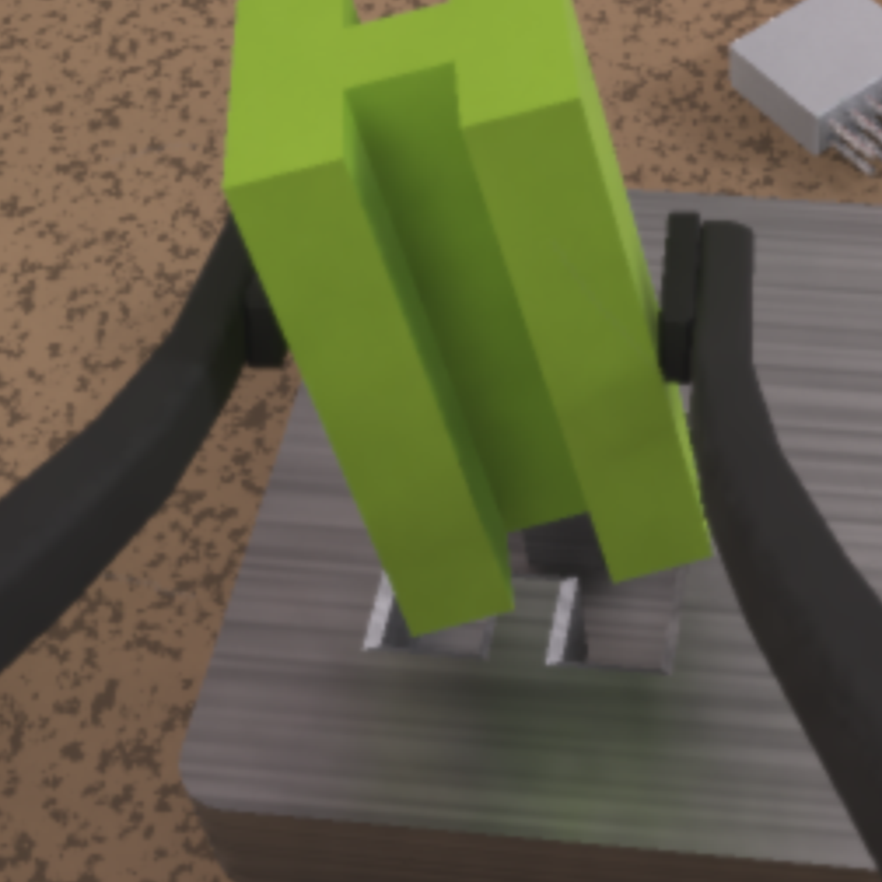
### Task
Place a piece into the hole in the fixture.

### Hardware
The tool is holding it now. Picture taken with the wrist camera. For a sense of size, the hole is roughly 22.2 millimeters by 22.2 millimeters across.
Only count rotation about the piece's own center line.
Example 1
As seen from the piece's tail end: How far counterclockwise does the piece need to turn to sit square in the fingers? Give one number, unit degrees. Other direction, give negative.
-11
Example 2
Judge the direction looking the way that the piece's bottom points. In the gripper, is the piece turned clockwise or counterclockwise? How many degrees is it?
Counterclockwise, 11 degrees
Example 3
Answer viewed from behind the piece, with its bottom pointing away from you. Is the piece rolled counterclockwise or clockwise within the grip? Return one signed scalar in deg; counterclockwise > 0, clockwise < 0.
11
